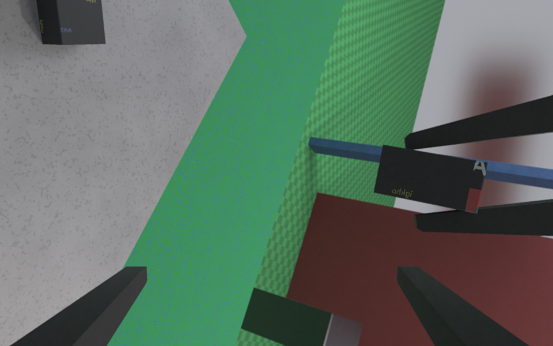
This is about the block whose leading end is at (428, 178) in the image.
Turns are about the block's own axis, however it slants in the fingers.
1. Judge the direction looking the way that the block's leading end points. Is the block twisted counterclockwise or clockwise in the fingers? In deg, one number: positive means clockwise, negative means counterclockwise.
-18
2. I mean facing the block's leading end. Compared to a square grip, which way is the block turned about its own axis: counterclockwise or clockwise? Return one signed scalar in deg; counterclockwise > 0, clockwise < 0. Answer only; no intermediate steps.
-18
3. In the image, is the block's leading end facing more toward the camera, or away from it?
toward
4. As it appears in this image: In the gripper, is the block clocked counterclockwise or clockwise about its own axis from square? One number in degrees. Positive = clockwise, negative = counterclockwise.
+18
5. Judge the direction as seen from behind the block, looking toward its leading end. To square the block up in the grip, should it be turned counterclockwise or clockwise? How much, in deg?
18° clockwise
